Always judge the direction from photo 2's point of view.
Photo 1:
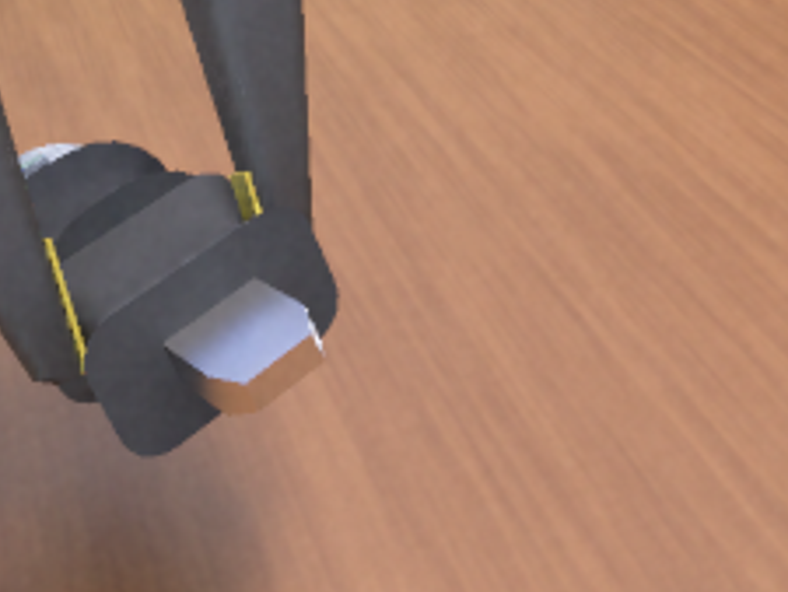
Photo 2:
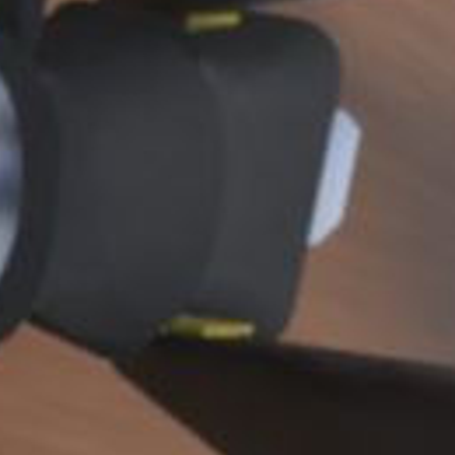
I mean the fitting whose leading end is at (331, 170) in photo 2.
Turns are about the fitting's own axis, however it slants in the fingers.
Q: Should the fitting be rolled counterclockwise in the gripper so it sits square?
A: yes
